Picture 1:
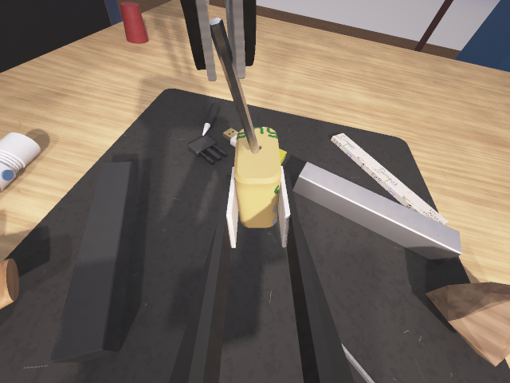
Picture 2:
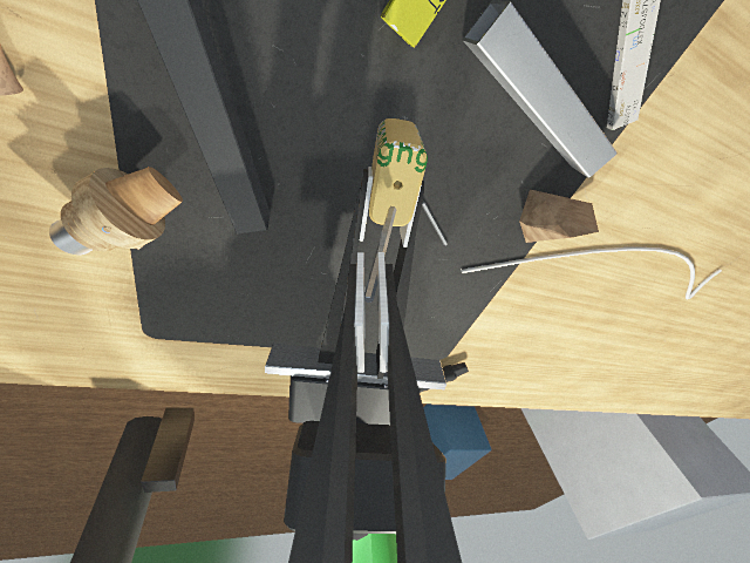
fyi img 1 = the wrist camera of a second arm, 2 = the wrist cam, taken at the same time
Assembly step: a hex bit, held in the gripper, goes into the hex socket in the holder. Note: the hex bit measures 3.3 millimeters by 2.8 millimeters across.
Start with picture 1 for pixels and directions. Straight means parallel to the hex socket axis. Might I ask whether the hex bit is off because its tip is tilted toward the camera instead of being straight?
No
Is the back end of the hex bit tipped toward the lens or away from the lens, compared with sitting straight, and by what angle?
Toward the lens, 12°
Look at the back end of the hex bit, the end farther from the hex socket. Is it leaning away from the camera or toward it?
Toward it
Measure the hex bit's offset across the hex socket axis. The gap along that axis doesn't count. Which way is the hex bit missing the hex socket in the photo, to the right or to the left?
It's missing it to the left.
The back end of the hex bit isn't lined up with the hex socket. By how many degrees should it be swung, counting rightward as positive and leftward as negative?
+10°
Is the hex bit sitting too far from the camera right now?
No
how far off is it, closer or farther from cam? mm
closer, 7.8 mm
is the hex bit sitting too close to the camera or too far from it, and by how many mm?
too close to the camera, 7.8 mm
